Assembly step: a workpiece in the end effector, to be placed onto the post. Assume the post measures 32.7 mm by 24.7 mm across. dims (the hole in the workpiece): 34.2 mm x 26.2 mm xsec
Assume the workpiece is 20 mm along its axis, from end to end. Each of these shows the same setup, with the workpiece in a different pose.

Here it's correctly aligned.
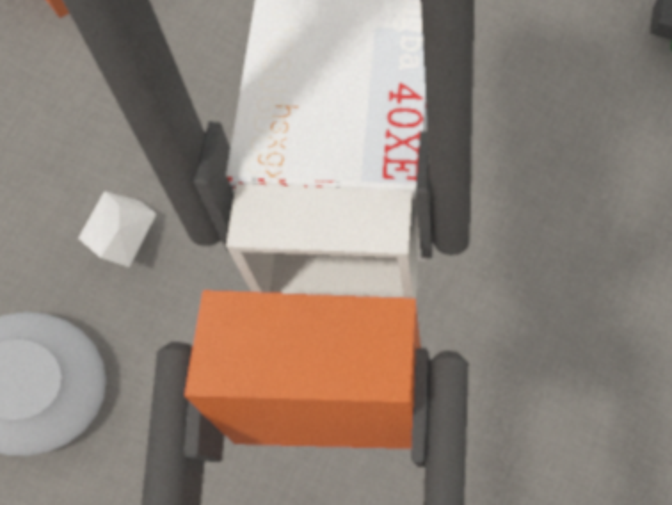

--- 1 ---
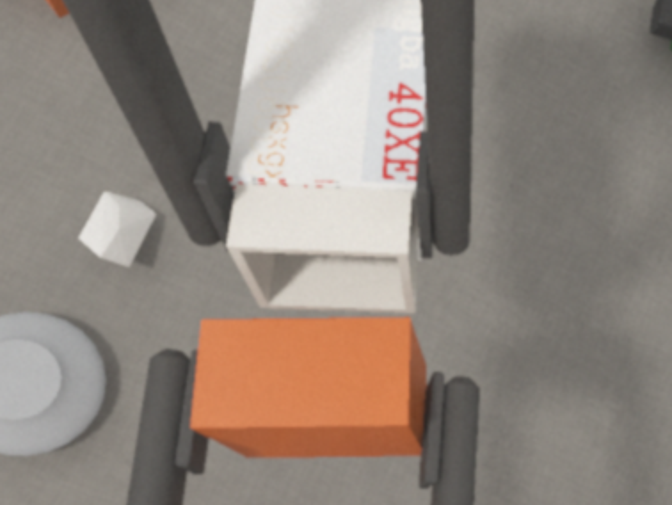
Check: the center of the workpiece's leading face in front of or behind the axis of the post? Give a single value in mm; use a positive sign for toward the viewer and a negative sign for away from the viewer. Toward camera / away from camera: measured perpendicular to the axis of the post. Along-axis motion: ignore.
-2.3
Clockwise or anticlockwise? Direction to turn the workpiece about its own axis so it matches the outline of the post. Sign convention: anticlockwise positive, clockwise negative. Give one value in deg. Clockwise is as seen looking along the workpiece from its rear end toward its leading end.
-3
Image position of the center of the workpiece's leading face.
(325, 344)
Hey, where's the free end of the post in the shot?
(328, 282)

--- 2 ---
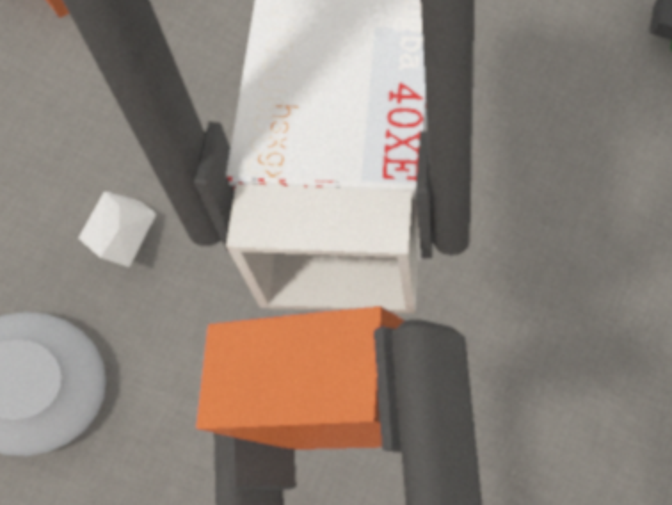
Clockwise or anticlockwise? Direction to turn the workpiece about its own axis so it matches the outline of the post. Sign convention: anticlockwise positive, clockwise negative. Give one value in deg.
-25
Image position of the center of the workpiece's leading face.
(337, 336)
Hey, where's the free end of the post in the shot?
(328, 282)

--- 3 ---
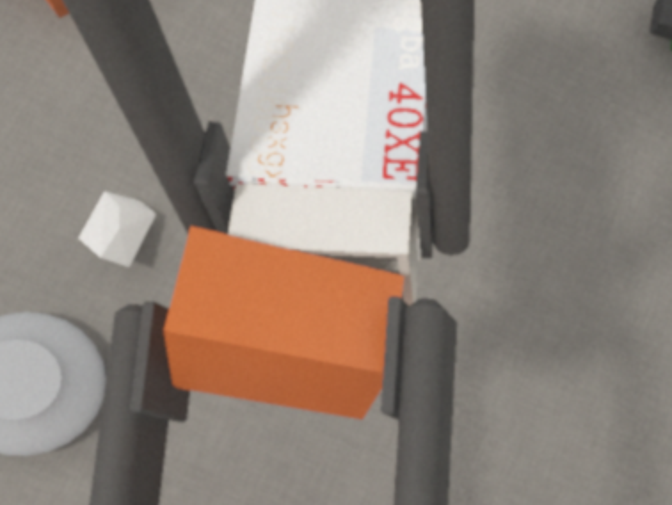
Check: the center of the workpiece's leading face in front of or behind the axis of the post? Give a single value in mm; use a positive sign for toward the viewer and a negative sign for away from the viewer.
1.2
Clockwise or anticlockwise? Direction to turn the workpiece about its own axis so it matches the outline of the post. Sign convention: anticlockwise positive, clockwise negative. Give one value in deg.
17
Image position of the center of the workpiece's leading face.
(294, 286)
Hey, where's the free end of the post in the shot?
(328, 282)

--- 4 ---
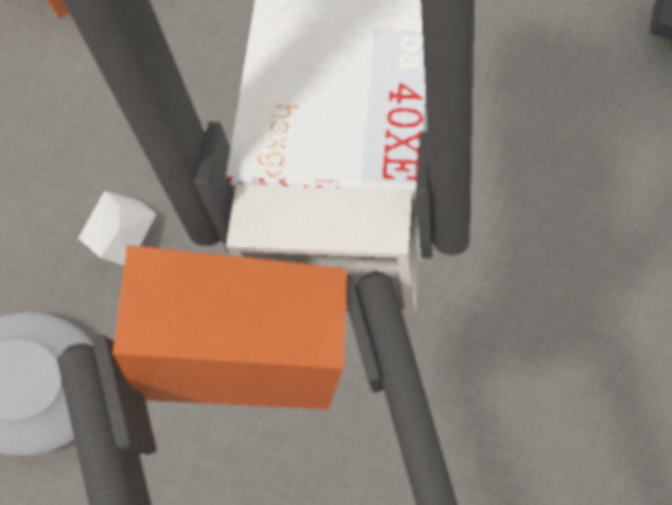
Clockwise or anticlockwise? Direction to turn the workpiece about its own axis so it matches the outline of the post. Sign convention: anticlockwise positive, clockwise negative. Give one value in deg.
14
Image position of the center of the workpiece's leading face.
(242, 288)
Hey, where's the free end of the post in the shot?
(328, 282)

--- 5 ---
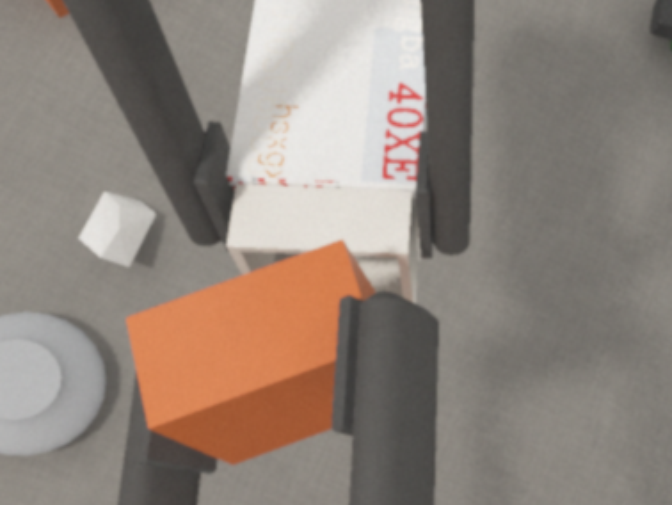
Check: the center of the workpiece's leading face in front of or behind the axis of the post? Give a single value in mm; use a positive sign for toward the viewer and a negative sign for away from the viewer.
8.6
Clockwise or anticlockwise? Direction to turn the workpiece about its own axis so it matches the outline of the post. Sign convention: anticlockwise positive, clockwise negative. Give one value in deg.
-10
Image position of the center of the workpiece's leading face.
(270, 311)
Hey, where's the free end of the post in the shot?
(328, 282)

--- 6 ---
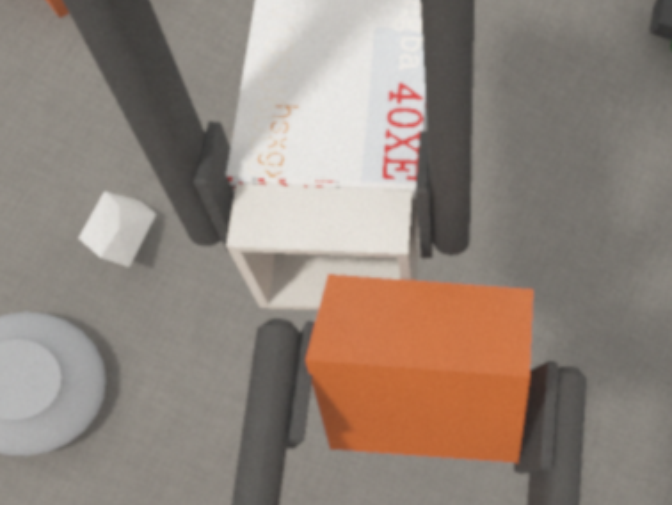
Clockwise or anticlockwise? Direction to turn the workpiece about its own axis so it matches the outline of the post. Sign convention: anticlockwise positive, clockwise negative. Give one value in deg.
-1
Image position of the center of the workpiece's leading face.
(433, 331)
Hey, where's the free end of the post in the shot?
(328, 282)

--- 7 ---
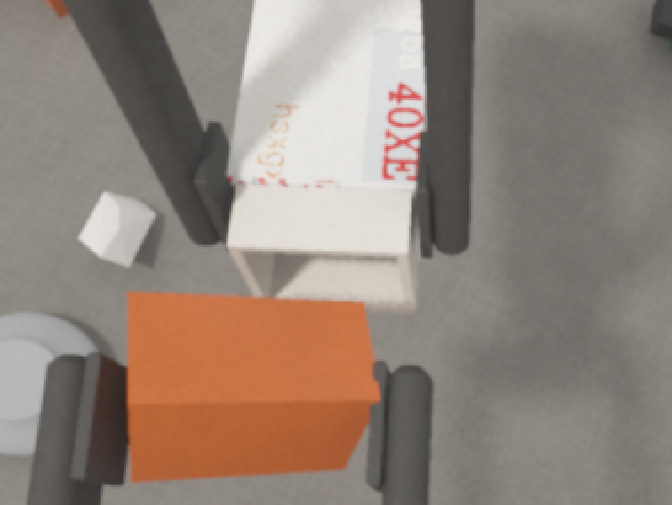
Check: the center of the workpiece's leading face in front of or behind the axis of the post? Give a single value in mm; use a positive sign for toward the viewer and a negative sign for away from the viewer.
4.8
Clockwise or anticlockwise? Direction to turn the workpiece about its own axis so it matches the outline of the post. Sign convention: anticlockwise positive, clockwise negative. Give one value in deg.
20
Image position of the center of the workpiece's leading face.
(244, 342)
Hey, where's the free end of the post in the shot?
(328, 282)
